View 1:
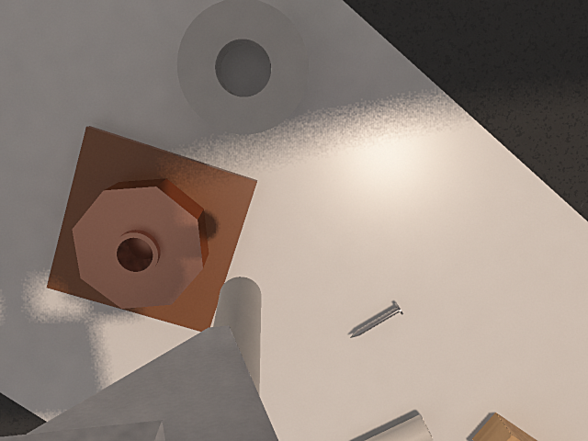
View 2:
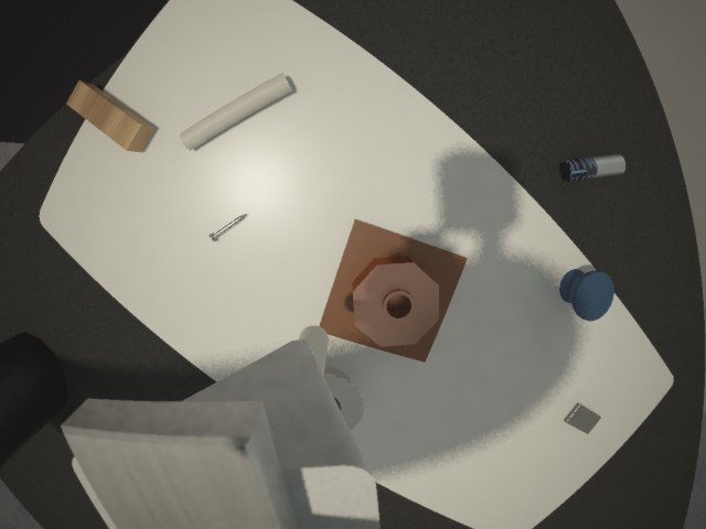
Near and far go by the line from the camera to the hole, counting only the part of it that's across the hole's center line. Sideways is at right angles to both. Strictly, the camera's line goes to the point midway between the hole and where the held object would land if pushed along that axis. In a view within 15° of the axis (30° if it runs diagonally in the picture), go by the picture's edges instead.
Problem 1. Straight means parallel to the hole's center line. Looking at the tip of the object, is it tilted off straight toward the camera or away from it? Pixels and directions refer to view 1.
Toward
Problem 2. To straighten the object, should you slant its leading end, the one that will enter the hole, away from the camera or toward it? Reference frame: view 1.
away
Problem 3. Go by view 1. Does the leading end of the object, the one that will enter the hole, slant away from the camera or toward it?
toward
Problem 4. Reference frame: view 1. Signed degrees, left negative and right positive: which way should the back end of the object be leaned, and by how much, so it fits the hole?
-2°
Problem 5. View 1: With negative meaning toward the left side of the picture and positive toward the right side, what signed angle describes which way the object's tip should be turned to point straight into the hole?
+2°
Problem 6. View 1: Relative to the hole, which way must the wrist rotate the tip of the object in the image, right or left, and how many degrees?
Right, 2 degrees
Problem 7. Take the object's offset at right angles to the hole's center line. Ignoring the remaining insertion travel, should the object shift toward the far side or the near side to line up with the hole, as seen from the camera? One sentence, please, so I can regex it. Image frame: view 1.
It should shift toward the far side.
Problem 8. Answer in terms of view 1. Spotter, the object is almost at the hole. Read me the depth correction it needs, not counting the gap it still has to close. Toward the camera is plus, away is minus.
-20 mm
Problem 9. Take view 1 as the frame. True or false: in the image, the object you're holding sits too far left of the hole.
False
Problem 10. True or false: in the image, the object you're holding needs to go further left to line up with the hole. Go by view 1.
True
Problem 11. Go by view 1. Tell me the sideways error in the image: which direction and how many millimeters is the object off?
Right, 38 mm
